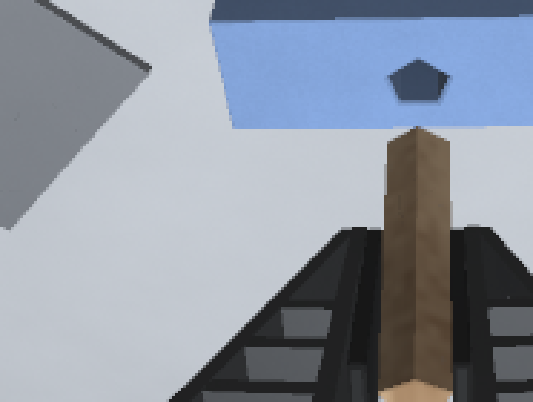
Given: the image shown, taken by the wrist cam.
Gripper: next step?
Move the grasped peg 4 mm toward the viewer. Then push it straight in.
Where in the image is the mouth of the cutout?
[418, 85]
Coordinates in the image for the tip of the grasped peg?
[418, 147]
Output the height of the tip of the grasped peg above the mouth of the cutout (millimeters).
11 mm
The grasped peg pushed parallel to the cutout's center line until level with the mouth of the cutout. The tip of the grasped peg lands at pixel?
[419, 100]
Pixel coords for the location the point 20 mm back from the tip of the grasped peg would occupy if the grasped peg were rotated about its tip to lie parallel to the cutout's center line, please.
[417, 241]
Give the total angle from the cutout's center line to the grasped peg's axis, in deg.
2 degrees
